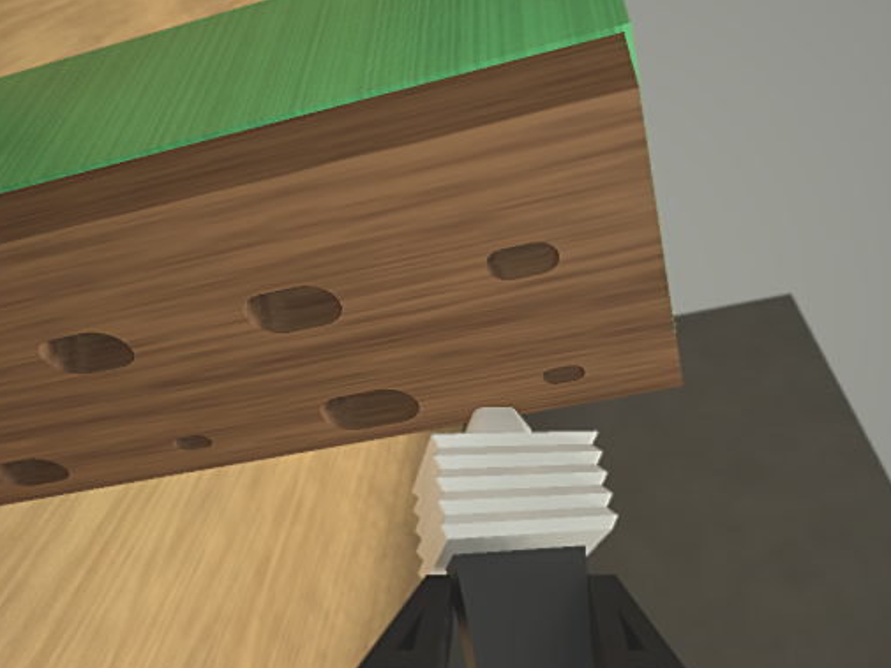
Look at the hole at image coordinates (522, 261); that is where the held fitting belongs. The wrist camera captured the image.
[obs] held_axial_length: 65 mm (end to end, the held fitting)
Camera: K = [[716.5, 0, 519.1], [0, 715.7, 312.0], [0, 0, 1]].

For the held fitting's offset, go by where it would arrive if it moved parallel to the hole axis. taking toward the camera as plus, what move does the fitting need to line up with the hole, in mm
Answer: +14.0 mm
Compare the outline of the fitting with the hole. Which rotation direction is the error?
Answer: Clockwise
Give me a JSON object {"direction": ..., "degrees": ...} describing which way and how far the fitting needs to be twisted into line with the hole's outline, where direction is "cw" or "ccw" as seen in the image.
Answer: {"direction": "ccw", "degrees": 29}
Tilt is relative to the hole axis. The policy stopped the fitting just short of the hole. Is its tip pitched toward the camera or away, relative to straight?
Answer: Its tip is pitched toward the camera.
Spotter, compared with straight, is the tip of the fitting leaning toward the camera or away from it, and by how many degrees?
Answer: Toward the camera, 5°
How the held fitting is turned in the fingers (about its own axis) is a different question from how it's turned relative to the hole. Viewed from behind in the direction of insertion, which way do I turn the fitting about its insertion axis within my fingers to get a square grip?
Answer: Anticlockwise
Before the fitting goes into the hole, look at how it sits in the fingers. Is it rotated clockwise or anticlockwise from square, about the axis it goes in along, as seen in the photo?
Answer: It's rotated clockwise from square.
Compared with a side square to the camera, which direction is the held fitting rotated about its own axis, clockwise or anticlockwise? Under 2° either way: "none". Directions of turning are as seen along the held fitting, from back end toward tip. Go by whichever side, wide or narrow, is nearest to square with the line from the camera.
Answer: clockwise
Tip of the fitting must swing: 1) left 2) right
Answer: 2
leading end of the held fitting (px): (494, 413)
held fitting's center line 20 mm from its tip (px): (510, 522)
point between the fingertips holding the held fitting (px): (520, 591)
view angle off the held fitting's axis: 62°
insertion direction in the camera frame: [-0.04, -0.76, 0.65]
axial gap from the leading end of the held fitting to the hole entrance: 23.3 mm
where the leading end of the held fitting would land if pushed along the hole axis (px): (491, 313)
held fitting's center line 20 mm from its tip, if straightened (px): (496, 520)
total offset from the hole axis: 15.3 mm
